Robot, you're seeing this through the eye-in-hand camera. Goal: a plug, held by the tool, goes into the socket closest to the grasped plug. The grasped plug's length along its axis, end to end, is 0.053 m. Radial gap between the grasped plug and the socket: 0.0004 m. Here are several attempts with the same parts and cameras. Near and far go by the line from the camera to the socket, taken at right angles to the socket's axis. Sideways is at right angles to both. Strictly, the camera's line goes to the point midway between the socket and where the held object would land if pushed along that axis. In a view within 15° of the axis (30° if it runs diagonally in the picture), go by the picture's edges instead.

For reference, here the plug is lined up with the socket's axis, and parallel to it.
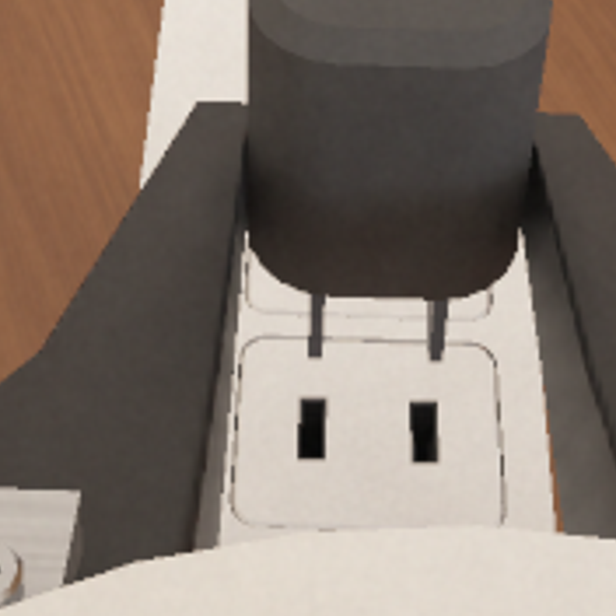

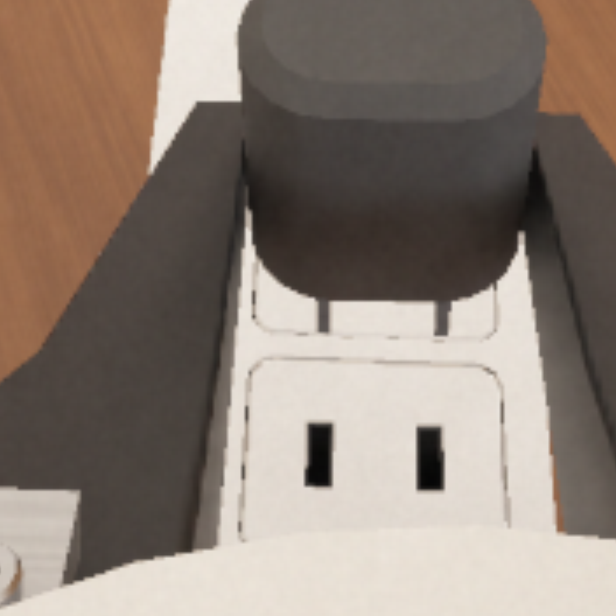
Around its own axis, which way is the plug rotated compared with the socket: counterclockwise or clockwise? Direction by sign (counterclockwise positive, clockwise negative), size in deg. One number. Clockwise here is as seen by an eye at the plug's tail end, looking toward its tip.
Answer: 0
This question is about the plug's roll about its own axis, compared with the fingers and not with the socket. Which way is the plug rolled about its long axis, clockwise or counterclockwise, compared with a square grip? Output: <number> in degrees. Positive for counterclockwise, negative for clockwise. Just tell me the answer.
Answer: 0
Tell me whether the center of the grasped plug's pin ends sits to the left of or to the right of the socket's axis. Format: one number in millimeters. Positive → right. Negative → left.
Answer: -0.9
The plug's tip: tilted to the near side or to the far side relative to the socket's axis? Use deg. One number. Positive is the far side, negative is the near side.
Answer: +4
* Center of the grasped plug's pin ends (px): (382, 309)

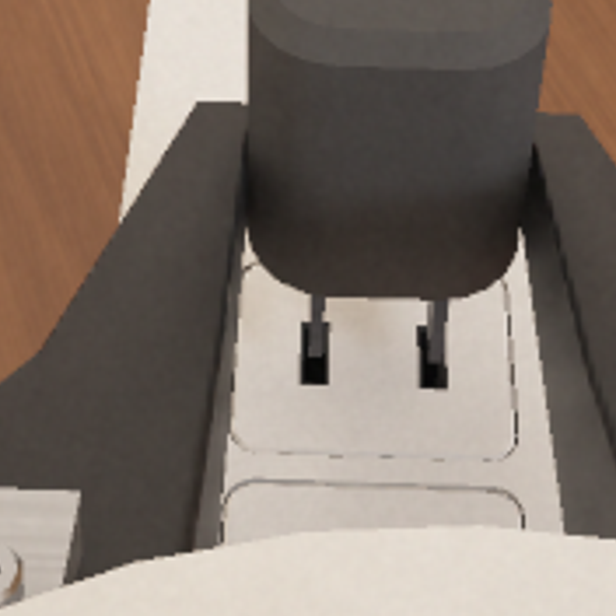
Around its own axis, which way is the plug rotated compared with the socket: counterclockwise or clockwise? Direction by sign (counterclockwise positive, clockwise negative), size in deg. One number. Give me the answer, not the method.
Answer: 0
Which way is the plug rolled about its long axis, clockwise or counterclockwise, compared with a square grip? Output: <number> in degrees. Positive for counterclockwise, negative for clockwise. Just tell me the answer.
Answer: 0
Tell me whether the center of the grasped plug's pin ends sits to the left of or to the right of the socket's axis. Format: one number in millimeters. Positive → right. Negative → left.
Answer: +0.1
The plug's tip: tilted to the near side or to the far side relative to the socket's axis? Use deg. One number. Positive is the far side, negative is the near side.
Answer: 0
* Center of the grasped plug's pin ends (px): (375, 336)

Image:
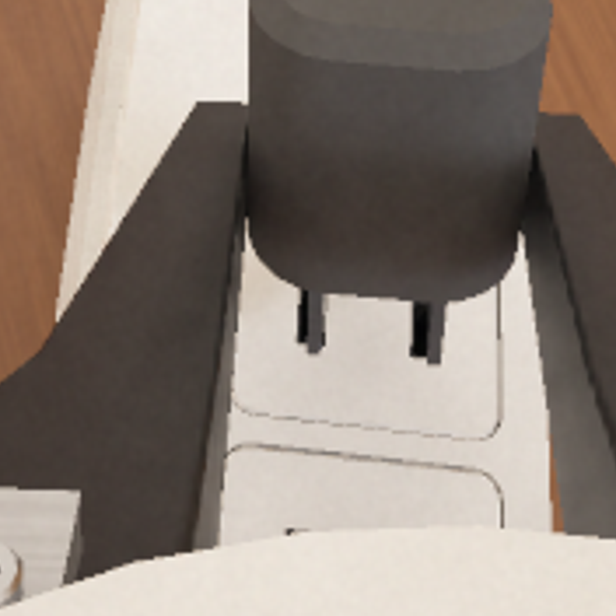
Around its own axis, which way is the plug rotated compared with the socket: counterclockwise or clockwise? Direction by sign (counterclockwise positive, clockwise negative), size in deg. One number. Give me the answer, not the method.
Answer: -4
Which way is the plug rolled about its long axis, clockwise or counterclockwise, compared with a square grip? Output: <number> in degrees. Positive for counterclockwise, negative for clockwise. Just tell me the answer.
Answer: -4
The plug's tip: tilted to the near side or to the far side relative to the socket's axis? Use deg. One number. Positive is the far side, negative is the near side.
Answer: -9
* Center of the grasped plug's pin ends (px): (375, 337)

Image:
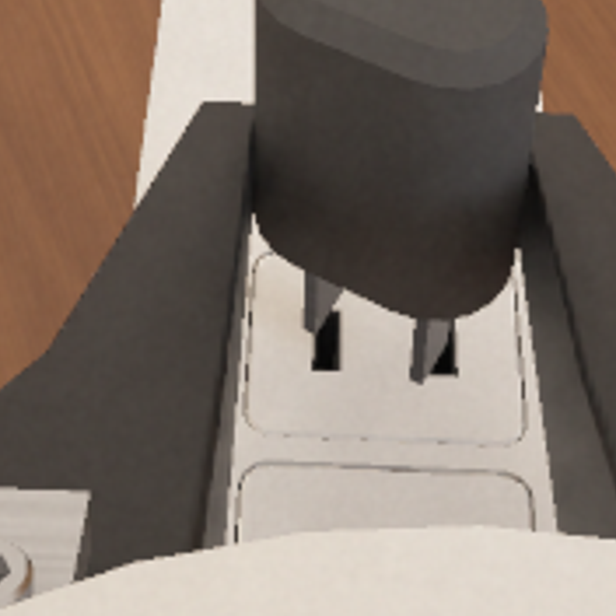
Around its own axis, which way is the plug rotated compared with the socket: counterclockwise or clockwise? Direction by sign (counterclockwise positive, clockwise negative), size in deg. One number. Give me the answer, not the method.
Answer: -27
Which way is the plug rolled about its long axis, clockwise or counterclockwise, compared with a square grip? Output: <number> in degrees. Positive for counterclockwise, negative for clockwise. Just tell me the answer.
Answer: -27
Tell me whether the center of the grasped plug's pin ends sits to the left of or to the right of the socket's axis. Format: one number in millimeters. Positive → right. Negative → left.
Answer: -1.1
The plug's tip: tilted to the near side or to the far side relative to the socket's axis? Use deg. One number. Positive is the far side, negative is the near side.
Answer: +1
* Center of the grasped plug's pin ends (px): (375, 337)

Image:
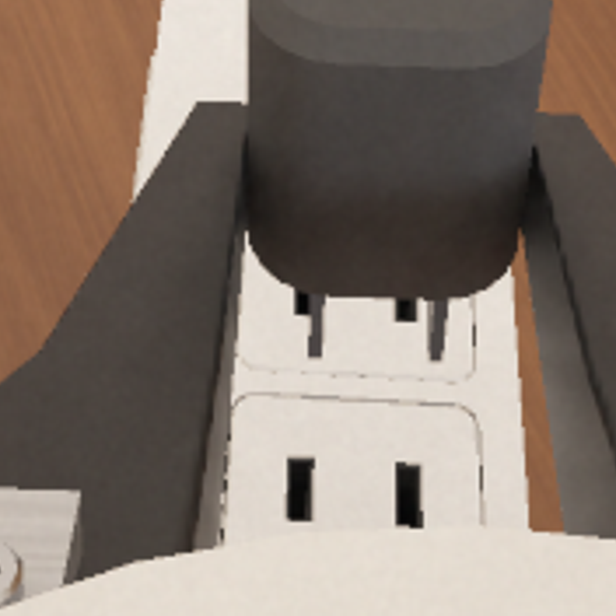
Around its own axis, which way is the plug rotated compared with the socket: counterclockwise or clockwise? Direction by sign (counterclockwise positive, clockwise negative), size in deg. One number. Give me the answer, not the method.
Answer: 0
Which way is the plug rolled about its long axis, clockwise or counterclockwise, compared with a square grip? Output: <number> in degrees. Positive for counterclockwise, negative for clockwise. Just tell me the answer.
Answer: 0
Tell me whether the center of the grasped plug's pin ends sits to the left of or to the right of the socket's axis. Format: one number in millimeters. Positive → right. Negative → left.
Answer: -0.4
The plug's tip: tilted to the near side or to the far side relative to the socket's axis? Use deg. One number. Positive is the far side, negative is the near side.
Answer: -2
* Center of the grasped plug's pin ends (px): (375, 337)

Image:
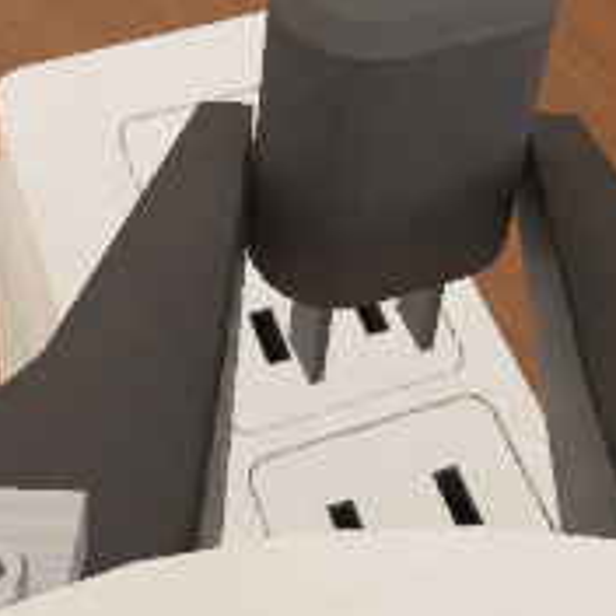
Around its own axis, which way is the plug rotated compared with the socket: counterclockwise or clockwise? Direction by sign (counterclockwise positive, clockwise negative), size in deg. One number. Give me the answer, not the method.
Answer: +2
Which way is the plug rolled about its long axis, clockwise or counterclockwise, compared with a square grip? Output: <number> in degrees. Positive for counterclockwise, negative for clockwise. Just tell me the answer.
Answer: +24
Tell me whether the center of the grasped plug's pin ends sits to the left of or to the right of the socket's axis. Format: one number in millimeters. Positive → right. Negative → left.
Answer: -6.9
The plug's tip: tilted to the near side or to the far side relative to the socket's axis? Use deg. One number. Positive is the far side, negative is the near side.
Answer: -3
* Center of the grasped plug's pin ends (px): (360, 346)

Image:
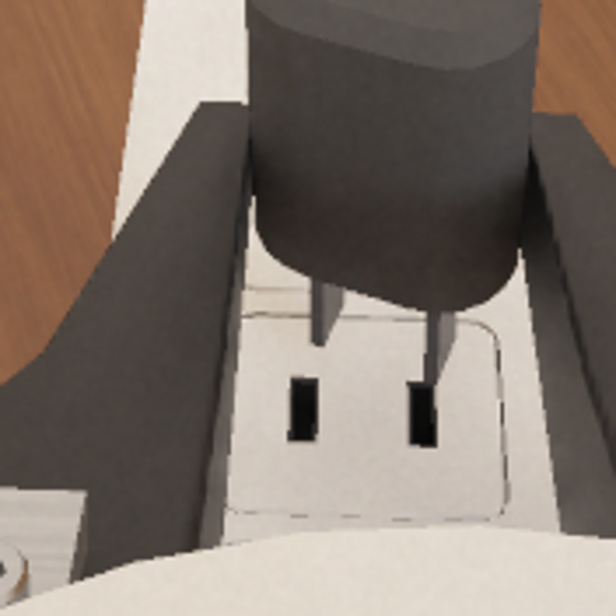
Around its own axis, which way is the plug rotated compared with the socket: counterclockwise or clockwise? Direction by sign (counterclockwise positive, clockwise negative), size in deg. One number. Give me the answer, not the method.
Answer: -21
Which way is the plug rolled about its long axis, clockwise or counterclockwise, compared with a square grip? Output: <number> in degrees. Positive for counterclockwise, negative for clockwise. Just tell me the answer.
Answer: -21
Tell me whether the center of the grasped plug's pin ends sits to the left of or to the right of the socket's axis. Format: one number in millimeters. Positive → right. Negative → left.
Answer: +1.6
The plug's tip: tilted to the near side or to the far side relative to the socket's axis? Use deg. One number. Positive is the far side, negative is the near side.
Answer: -2
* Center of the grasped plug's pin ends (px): (383, 343)
